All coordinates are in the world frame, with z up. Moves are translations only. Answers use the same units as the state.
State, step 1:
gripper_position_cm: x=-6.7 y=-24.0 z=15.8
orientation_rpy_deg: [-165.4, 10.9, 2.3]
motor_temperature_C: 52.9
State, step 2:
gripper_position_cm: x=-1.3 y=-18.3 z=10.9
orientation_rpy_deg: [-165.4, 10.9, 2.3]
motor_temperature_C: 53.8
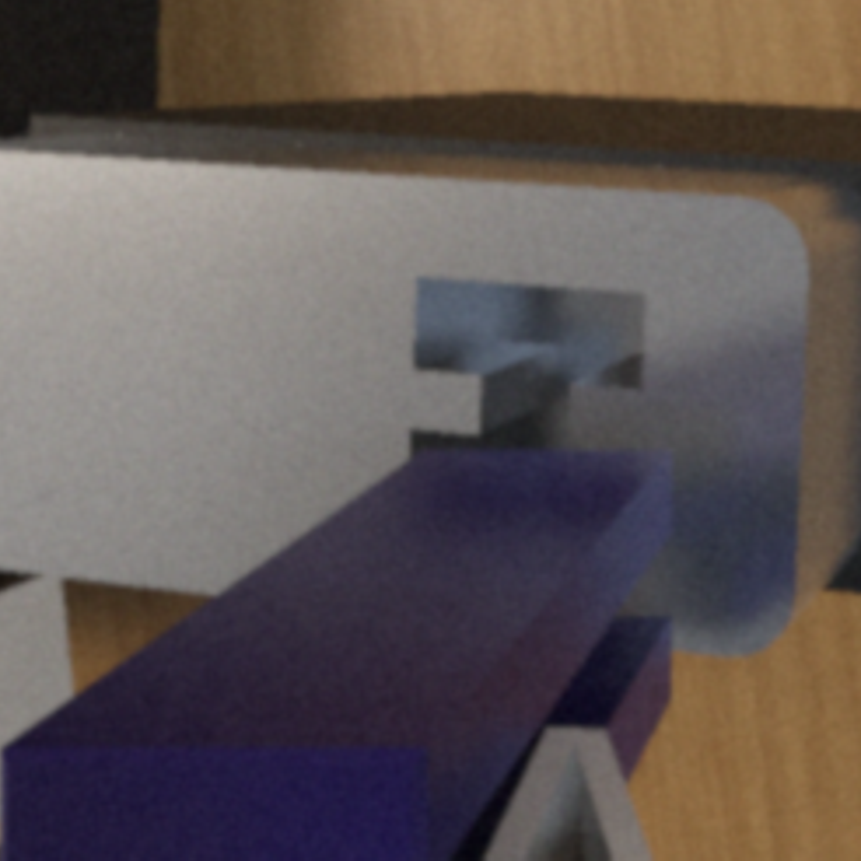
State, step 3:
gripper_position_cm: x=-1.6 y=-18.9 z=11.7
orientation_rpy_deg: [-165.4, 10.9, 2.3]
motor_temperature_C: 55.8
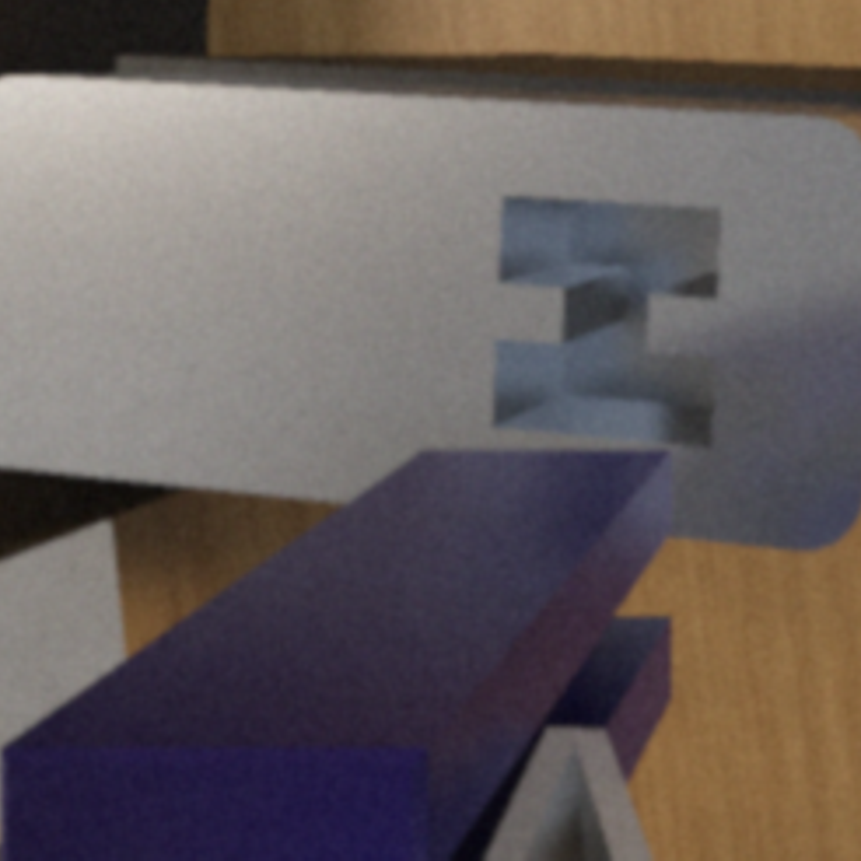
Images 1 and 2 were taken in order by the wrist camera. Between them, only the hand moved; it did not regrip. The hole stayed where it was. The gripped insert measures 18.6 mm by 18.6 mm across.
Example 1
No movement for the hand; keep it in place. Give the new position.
x=-1.6 y=-18.9 z=11.7

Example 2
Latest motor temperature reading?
55.8 C

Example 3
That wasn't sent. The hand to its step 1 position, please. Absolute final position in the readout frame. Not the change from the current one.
x=-6.7 y=-24.0 z=15.8
